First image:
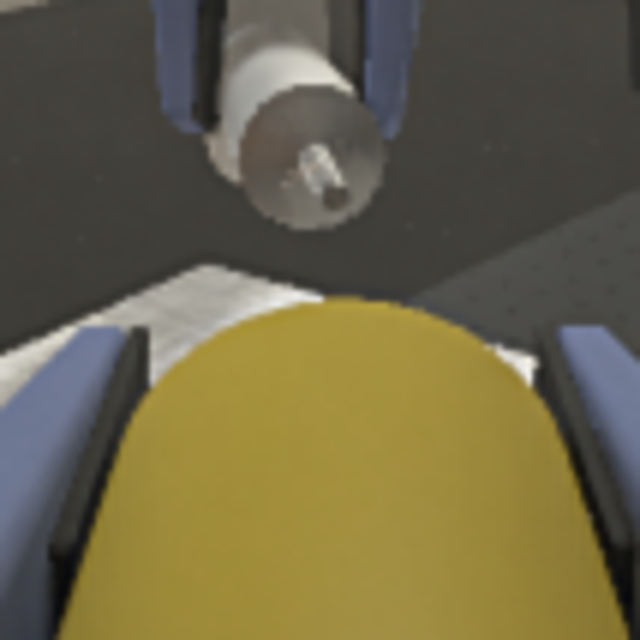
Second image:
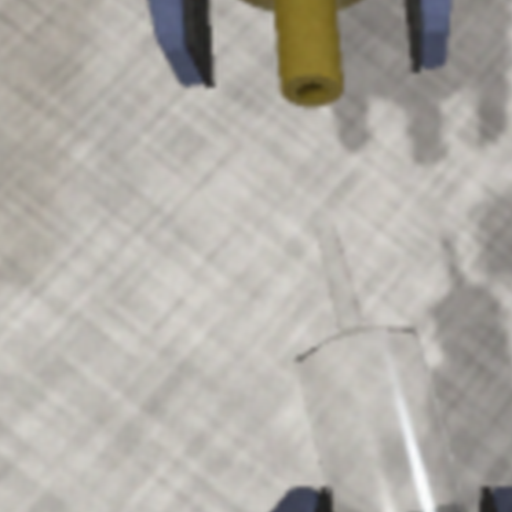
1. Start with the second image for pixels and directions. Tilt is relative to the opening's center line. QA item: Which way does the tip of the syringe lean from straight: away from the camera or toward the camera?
The tip leans 1.9° toward the camera.
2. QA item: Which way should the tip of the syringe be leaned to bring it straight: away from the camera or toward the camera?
The tip should be leaned 1.9° away from the camera.
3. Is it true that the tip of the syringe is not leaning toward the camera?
No
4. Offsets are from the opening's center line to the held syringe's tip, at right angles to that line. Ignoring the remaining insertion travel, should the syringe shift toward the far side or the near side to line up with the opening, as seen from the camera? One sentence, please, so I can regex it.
It should shift toward the far side.
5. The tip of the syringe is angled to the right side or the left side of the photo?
It is angled to the left side.
